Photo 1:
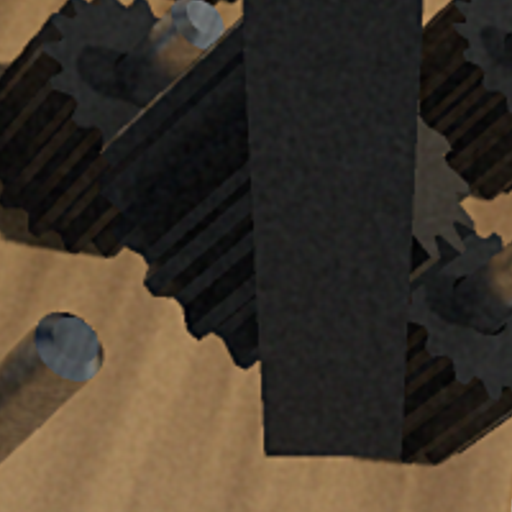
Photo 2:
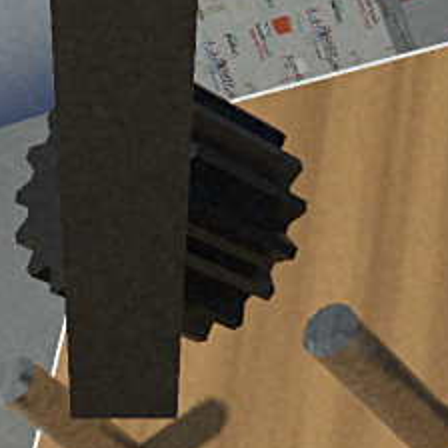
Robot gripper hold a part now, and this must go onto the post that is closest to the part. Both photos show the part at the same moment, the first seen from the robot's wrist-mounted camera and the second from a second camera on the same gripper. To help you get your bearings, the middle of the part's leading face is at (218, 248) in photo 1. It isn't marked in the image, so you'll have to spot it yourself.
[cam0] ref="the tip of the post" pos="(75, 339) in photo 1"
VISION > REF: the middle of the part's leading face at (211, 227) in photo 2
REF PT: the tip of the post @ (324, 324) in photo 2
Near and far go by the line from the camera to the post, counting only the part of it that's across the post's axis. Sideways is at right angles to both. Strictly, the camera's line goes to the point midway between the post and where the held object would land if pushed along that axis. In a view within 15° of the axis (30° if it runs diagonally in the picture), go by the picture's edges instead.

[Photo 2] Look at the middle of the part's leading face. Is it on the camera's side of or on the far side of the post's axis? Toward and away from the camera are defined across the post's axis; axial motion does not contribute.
Far side
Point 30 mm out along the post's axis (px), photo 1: (260, 160)
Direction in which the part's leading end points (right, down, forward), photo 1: [-0.69, 0.59, 0.42]
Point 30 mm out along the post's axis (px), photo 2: (180, 182)
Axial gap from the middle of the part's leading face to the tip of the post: 20.3 mm
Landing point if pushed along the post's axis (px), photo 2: (306, 319)
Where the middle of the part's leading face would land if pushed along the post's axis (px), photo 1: (96, 363)
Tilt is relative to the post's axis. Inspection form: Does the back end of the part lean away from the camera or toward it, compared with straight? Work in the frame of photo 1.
The back end leans 14° away from the camera.
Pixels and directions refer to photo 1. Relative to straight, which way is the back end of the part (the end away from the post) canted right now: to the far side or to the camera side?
Far side
